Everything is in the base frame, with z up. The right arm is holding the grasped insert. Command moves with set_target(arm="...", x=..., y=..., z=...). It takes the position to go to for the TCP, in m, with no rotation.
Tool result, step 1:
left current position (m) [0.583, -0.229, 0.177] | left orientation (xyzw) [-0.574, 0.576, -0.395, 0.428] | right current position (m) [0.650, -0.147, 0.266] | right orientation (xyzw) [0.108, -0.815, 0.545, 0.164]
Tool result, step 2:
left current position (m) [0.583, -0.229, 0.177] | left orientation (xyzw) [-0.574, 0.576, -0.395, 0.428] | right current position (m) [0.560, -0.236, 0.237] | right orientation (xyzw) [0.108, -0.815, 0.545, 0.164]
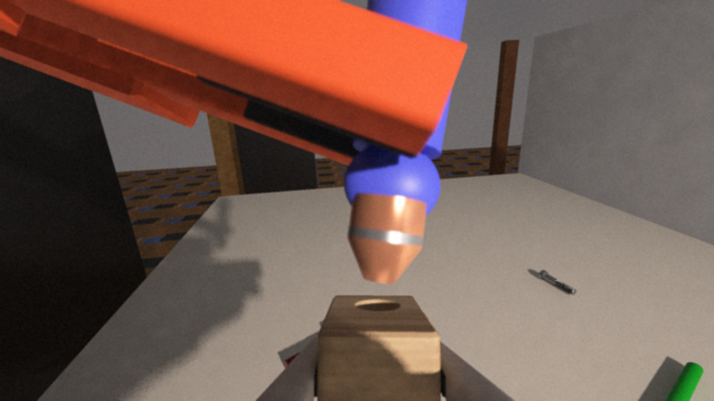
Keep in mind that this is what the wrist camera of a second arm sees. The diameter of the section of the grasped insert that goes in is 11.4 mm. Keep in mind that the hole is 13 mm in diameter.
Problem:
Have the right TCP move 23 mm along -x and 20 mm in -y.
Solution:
set_target(arm="right", x=0.537, y=-0.256, z=0.237)

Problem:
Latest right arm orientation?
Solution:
[0.108, -0.815, 0.545, 0.164]
